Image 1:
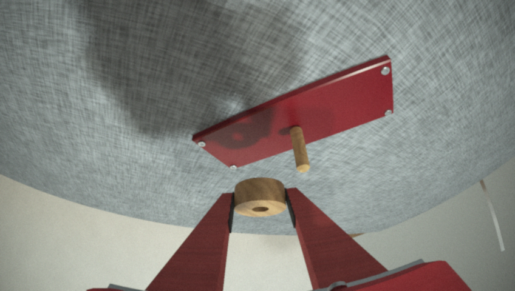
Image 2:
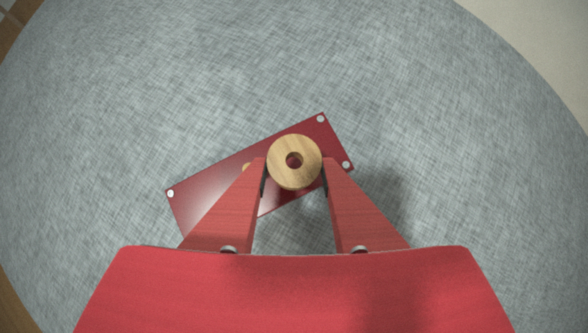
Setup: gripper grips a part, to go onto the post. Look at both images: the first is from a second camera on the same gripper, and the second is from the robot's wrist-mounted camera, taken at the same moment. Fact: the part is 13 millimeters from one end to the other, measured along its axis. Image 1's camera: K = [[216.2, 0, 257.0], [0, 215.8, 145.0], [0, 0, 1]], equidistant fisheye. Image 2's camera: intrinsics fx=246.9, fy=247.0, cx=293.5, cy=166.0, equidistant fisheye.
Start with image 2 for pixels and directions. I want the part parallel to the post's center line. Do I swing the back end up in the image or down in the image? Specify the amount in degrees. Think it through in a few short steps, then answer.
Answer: Leading end at (293, 165)
10 mm back along its center line: (294, 161)
If it were straight, that would be at (293, 161)
The difference has a component of 0.0 px down in the image
At about 1.84 px/mm, that's 0.0 / 1.84 = 0.0 mm
Its back end leans asin(0.0 / 10) = 0° that way
So: 0°
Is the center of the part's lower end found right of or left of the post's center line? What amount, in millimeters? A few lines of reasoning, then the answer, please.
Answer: Leading end at (293, 165), post at (248, 168)
Gap along the axis ≈ 9.0 mm
Pushed straight on, it lands at (293, 167)
Its miss has a component of 45.1 px right
Scale that way ≈ 1.63 px/mm
Offset = 45.1 / 1.63 = 27.7 mm
So: 27.7 mm right
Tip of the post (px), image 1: (303, 170)
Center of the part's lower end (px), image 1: (259, 188)
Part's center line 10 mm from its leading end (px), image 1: (260, 204)
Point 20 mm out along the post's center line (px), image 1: (309, 201)
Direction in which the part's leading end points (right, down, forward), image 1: [-0.04, -0.81, 0.58]
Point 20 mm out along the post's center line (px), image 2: (242, 162)
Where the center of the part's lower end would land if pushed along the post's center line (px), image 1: (258, 174)
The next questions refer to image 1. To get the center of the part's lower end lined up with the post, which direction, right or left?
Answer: Right
